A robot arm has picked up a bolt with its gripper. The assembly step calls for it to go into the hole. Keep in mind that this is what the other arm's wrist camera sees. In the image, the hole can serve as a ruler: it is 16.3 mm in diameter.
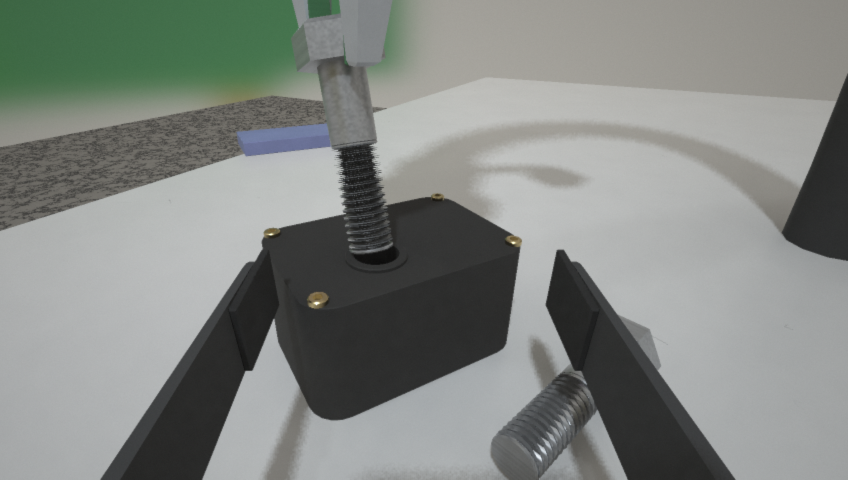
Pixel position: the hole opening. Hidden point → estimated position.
(376, 253)

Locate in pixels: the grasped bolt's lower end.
(371, 248)

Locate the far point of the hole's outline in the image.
(376, 242)

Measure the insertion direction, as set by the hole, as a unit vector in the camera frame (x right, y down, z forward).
[-0.01, 0.89, 0.46]

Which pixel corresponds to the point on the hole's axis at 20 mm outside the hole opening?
(374, 200)

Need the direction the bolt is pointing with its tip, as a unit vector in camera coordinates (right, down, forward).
[0.14, 0.97, 0.22]

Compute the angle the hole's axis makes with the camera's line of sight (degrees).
61°

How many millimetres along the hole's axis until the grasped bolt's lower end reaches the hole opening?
2.3 mm

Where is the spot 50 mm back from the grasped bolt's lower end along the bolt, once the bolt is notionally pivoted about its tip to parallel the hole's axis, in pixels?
(366, 100)

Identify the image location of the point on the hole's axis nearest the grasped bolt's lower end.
(376, 247)

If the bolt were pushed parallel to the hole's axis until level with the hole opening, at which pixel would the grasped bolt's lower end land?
(371, 254)

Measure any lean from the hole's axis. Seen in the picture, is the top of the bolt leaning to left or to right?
left

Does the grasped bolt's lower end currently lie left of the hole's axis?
Yes

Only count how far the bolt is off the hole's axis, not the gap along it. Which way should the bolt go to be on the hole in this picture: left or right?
right

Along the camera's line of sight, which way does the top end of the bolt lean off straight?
Away from the camera

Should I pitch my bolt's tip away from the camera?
Yes.

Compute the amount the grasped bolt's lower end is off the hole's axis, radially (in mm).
1.7 mm
